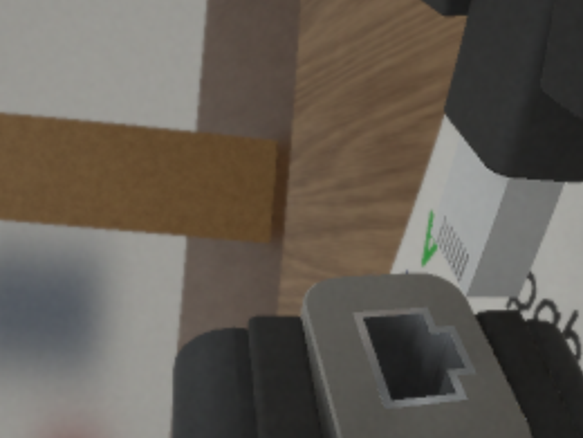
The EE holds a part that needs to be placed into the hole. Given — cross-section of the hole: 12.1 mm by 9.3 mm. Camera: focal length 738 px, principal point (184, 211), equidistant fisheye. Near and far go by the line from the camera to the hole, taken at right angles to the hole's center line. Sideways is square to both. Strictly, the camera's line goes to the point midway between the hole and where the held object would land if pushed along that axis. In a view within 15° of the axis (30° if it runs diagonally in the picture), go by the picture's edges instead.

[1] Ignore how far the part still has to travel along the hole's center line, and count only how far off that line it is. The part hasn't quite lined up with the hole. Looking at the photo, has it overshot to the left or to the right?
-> It has overshot to the right.
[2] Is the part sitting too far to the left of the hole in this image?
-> No
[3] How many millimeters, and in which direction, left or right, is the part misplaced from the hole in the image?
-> 4.1 mm, right
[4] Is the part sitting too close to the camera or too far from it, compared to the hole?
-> Too far
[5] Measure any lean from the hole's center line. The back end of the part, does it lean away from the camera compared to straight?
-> Yes
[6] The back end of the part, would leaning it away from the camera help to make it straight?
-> No
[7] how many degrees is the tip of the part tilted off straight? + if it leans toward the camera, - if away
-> +5°
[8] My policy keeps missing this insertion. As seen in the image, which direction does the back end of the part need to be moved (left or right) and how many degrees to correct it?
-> Left, 4 degrees
